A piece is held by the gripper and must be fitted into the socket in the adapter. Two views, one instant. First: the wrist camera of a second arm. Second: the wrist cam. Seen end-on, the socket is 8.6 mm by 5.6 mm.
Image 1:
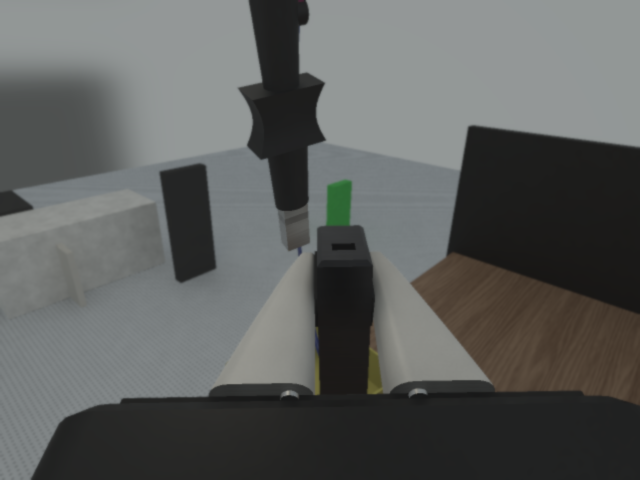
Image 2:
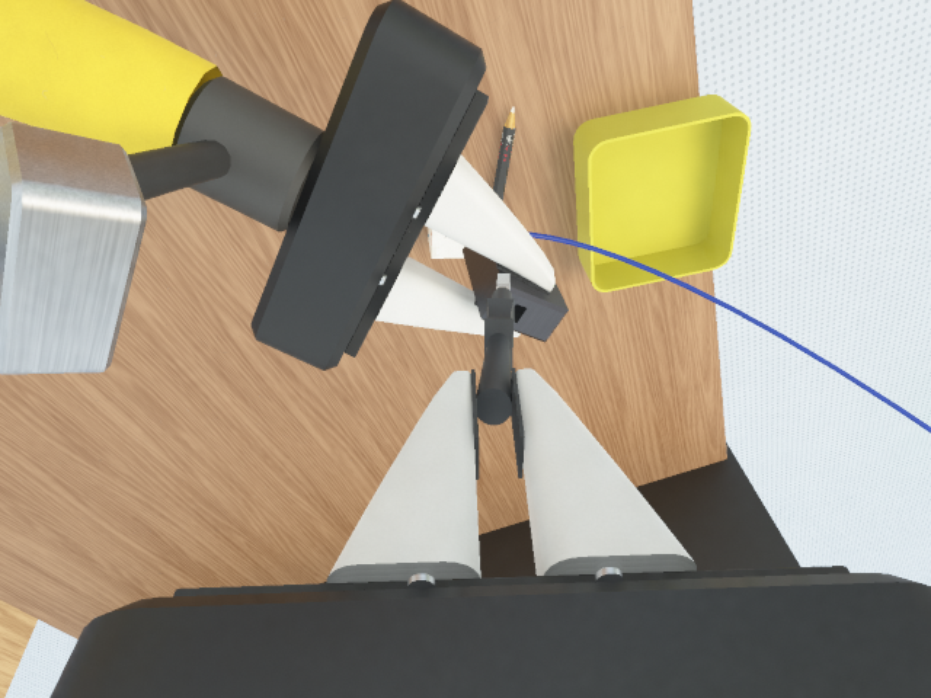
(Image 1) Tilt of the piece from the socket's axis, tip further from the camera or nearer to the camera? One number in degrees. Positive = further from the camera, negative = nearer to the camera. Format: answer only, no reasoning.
15

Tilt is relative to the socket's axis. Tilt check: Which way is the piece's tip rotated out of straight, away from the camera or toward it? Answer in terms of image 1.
The tip is rotated 15° away from the camera.

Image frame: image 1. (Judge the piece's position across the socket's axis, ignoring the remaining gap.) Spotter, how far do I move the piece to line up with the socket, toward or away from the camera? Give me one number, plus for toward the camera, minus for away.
-18 mm

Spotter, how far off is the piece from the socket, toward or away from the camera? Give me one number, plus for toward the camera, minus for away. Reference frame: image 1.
+18 mm

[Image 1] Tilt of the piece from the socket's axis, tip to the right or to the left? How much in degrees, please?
right, 1 degree

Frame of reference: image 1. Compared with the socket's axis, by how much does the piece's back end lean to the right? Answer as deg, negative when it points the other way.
-1

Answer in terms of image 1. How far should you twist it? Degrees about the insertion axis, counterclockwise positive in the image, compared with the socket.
-29

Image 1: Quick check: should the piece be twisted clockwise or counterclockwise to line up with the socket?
clockwise

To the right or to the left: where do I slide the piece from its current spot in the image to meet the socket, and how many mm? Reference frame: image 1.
To the right, 16 mm

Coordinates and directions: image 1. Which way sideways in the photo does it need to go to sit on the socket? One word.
right
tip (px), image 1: (295, 243)
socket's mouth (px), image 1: (343, 246)
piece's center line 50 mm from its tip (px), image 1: (281, 81)
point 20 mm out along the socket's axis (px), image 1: (344, 194)
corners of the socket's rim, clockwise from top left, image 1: (331, 243), (354, 243), (356, 249), (332, 250)
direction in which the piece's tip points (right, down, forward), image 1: [0.03, 0.76, 0.65]
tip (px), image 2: (503, 282)
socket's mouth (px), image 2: (516, 313)
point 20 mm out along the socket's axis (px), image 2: (526, 342)
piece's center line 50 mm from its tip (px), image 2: (498, 346)
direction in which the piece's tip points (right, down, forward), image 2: [0.09, -0.51, 0.86]
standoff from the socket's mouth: 10 mm
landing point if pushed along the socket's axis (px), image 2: (499, 268)
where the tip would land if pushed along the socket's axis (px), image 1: (297, 272)

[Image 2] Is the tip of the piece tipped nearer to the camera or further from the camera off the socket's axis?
further

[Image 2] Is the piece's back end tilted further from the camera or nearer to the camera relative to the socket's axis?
nearer

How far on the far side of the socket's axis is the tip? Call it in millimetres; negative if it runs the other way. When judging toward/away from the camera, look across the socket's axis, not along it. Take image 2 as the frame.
-24

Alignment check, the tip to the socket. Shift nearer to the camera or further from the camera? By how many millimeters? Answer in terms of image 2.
further, 24 mm

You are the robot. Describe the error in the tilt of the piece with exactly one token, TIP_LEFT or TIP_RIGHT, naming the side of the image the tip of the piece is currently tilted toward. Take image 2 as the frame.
TIP_RIGHT

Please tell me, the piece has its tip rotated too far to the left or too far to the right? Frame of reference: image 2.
Too far to the right.
